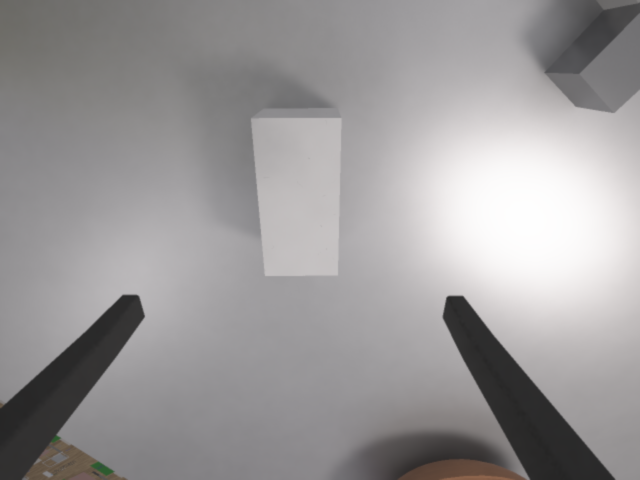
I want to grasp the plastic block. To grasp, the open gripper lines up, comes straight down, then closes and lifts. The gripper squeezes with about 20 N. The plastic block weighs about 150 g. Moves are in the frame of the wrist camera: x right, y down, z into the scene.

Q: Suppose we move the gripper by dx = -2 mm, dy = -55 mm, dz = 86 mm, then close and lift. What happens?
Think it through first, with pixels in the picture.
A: Open fingertips: (211, 189) and (390, 189)
Their height above the table: 14 mm
Way in: clear.
The fingers overlap it by 28 mm from their tips.
Width at the pads: 42 mm
Once gripped, the pads press on it head-on.
Weight: about 150 g
Center of mass: (301, 192), 1 mm horizontally from the middle of where it's gripped
The pads can hold that.
Answer: It's held firmly, and lifts cleanly.
